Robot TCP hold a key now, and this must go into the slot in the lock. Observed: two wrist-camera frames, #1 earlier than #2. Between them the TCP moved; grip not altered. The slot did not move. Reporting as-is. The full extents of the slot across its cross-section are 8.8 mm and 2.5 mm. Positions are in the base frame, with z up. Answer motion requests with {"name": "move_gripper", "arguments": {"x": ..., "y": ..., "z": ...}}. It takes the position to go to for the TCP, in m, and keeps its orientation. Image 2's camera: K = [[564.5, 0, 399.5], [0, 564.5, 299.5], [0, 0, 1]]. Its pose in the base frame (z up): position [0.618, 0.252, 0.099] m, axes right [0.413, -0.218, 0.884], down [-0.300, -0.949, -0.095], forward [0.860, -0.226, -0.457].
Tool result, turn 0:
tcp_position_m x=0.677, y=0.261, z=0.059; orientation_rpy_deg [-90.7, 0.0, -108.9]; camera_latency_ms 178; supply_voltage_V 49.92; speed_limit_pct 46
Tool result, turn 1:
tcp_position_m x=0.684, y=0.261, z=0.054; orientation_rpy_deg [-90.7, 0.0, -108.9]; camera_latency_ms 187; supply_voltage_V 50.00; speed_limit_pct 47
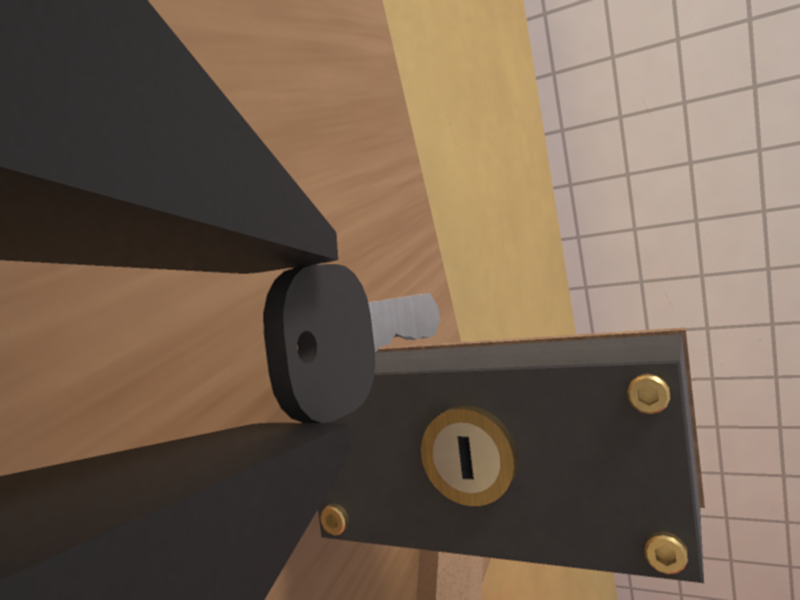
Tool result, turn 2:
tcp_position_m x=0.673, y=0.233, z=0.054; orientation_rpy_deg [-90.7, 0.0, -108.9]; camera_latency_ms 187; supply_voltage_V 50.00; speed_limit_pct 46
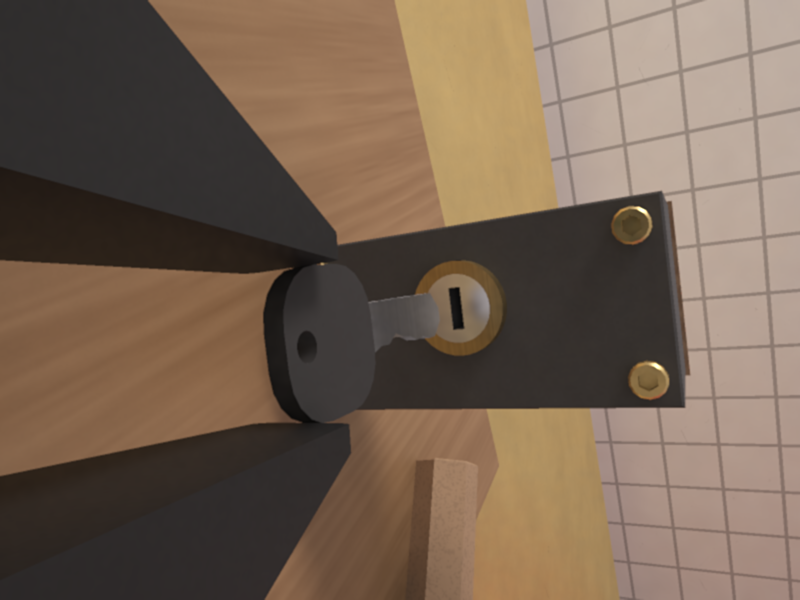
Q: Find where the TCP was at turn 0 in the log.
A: x=0.677, y=0.261, z=0.059
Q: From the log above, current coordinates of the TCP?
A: x=0.673, y=0.233, z=0.054
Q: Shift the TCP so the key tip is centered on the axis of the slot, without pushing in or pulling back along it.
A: {"name": "move_gripper", "arguments": {"x": 0.673, "y": 0.233, "z": 0.054}}
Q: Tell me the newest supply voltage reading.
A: 50.00 V
